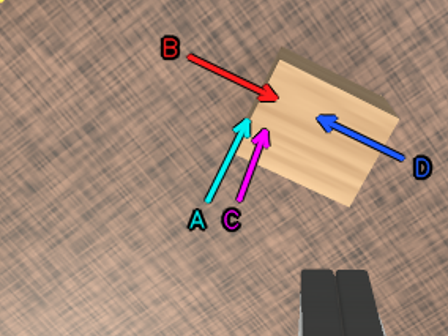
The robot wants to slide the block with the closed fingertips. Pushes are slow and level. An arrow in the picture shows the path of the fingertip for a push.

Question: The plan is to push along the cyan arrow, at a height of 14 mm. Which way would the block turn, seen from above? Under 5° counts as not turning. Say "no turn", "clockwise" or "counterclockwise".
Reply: clockwise
